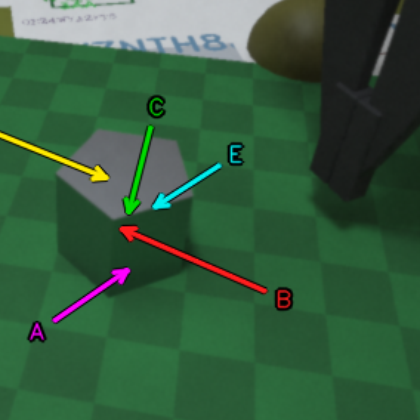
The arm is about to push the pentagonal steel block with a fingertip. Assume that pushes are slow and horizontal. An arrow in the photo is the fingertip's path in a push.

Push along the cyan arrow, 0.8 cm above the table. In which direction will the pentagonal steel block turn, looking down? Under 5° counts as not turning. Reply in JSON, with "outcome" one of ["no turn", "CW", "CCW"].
{"outcome": "no turn"}
